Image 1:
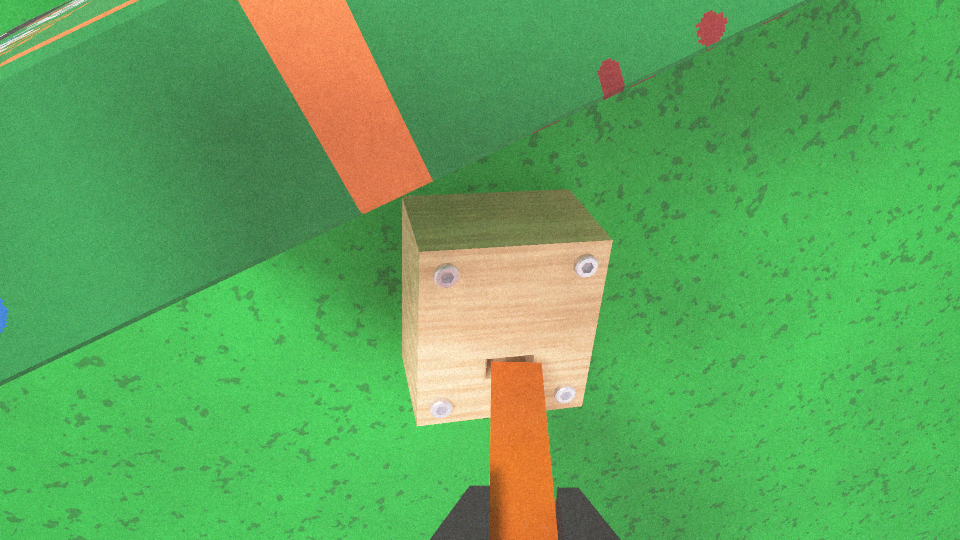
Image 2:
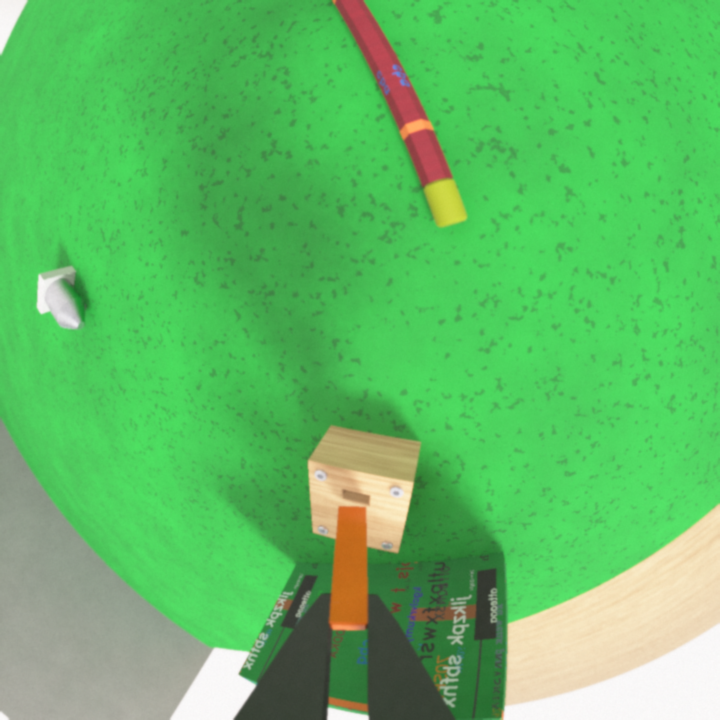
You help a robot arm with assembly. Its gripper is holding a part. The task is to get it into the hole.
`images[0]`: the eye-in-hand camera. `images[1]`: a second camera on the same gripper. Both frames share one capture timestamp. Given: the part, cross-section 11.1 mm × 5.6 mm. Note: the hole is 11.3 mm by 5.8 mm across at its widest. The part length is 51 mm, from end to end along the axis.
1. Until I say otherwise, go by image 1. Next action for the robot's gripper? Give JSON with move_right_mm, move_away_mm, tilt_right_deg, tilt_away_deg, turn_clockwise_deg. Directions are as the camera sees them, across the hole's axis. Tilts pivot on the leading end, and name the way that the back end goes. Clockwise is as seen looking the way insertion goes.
{"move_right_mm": -1.0, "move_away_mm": 2.8, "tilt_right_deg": 14, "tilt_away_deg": 5, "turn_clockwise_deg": 3}
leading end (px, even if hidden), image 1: [515, 369]
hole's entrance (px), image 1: [510, 368]
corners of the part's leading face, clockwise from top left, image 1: [494, 362], [537, 362], [536, 376], [494, 376]
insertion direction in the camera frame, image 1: [-0.23, -0.51, 0.83]
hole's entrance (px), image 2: [355, 497]
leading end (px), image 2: [352, 509]
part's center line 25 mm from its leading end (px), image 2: [350, 560]
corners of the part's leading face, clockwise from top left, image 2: [340, 506], [364, 506], [364, 512], [341, 512]
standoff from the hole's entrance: 4.0 mm
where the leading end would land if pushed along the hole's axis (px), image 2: [355, 502]
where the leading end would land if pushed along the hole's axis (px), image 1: [511, 358]
